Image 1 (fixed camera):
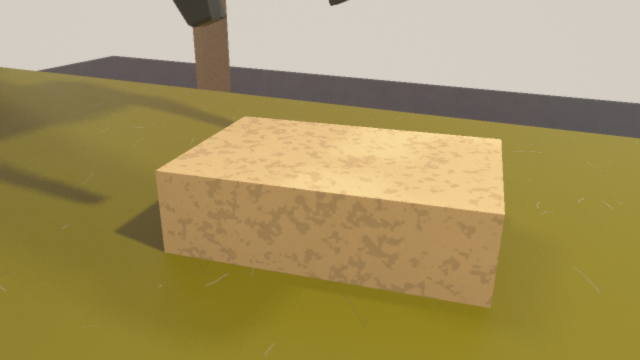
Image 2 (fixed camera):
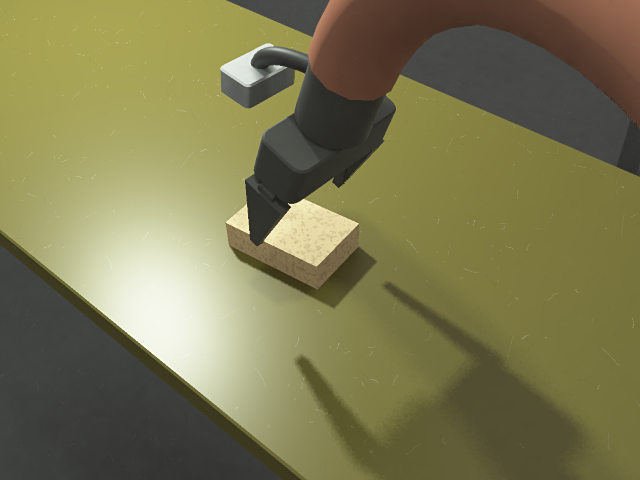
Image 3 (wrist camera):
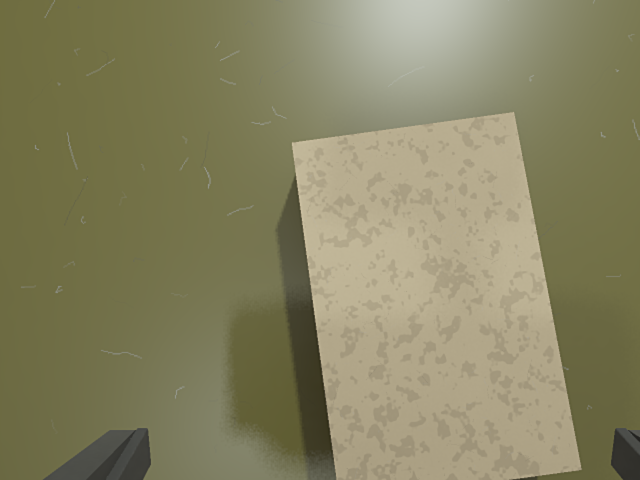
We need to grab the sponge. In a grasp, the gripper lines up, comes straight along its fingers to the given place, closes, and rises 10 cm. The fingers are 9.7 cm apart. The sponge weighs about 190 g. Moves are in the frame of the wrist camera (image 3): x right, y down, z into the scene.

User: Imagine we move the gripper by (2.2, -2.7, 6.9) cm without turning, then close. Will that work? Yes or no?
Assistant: Yes

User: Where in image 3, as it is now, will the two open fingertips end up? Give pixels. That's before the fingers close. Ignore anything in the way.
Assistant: (279, 288) and (566, 287)

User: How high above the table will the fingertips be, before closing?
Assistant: 1.1 cm

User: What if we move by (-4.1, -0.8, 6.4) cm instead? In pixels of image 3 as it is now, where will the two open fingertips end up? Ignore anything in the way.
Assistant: (86, 346) and (380, 345)

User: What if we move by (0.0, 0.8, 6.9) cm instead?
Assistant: (213, 392) and (501, 391)

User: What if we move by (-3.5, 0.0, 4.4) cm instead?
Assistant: (77, 388) and (410, 388)
